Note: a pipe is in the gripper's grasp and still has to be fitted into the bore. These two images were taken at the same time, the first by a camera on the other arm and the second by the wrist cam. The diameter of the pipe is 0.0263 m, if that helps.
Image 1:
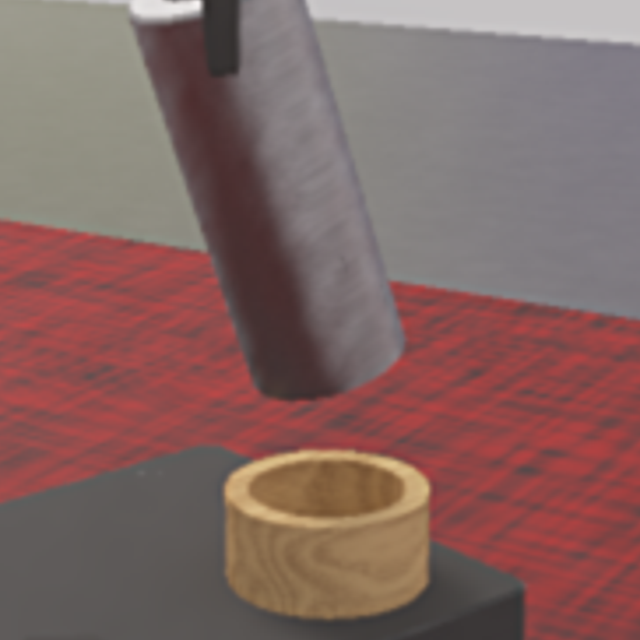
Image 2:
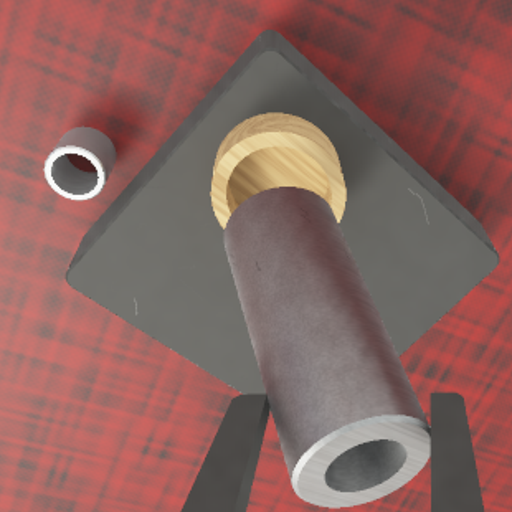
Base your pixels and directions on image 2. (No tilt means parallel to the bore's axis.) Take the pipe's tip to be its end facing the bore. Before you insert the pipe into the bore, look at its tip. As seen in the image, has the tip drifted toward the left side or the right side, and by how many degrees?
The left side, 11 degrees
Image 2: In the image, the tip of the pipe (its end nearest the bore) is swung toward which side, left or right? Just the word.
left
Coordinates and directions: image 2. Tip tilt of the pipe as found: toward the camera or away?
As found, the tip is tilted 14° toward the camera.
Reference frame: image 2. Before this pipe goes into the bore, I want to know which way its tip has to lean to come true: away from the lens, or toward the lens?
Away from the lens
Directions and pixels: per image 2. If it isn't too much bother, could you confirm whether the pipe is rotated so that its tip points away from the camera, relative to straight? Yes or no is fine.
No
